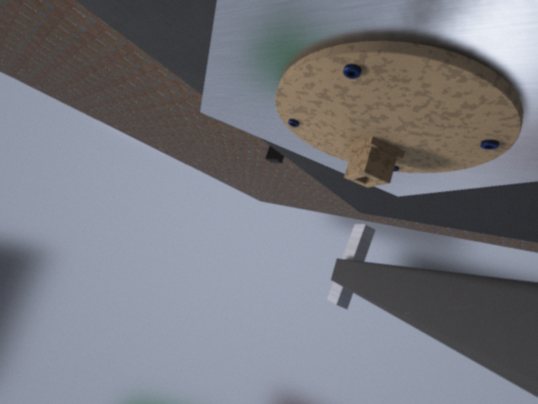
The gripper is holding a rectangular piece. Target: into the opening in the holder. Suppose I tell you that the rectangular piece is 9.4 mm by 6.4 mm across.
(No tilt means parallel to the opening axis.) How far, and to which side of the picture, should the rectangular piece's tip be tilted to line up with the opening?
4.4° to the left
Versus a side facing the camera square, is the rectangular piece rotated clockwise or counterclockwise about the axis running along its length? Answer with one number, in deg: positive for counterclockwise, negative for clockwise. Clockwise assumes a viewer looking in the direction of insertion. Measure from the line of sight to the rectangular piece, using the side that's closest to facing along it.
-32.5
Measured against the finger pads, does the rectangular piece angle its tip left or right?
Right
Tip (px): (364, 226)
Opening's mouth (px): (365, 180)
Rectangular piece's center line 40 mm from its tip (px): (337, 302)
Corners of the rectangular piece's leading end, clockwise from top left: (354, 224), (365, 224), (375, 229), (364, 229)
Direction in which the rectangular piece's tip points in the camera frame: [0.39, -0.91, 0.17]
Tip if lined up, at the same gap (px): (353, 224)
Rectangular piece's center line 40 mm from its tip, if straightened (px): (343, 304)
